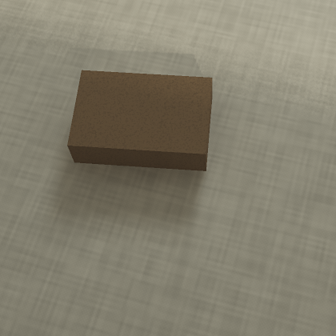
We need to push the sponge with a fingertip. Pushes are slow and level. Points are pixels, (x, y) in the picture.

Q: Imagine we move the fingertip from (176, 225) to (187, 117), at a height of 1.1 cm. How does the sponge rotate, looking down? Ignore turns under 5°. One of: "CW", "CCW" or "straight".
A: CCW
